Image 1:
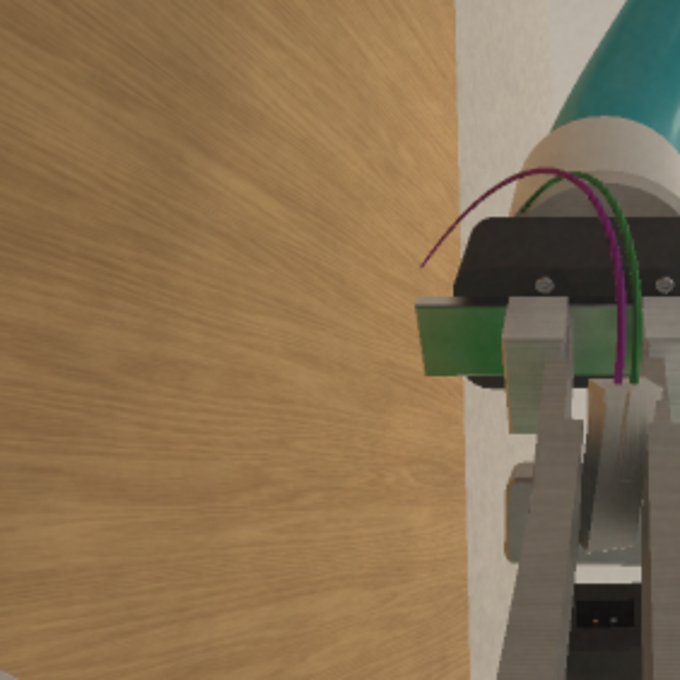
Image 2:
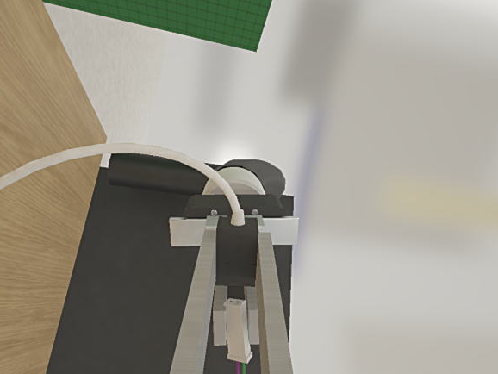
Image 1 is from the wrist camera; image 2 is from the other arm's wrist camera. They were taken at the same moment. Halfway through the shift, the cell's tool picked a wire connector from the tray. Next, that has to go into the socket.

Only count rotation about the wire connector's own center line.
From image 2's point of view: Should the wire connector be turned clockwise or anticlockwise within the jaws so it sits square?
anticlockwise
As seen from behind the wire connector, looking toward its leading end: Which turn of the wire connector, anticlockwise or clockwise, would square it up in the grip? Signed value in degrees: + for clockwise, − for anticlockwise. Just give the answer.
28
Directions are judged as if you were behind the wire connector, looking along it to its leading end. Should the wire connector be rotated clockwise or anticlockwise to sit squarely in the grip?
clockwise
